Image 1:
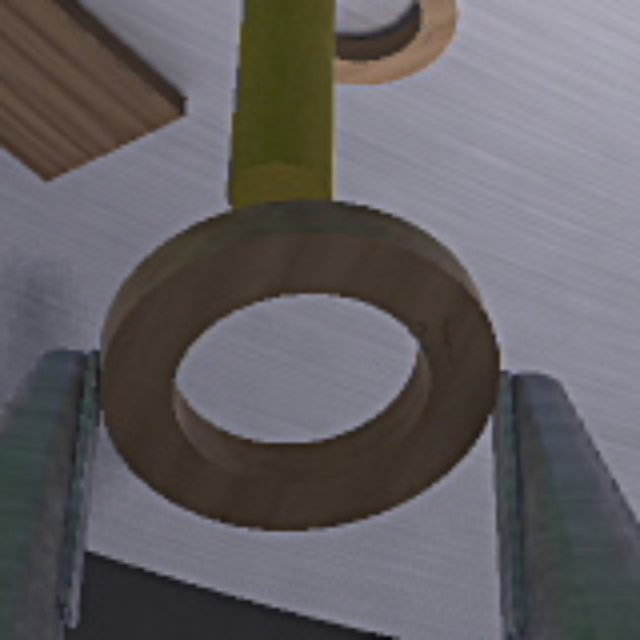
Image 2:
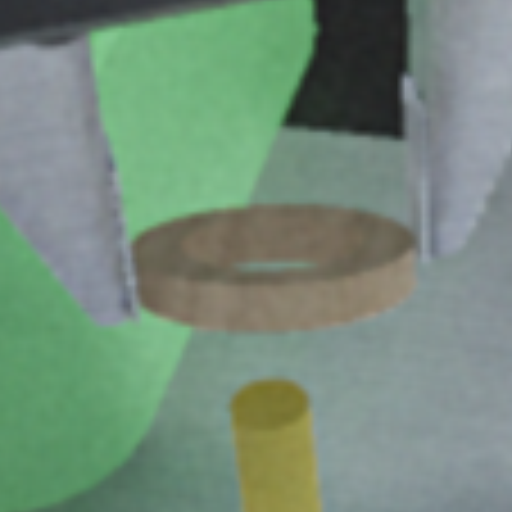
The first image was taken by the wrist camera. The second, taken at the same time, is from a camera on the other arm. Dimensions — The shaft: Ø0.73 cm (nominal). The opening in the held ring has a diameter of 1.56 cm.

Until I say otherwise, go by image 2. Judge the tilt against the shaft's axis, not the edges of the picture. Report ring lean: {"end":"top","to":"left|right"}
{"end":"top","to":"right"}
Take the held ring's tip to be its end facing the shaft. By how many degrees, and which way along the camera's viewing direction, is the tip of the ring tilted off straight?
20° toward the camera
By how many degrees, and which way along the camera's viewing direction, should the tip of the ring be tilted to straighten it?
20° away from the camera
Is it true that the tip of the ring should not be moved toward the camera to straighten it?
Yes
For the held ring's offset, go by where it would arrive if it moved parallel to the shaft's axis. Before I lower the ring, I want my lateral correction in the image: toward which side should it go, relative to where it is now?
The left.
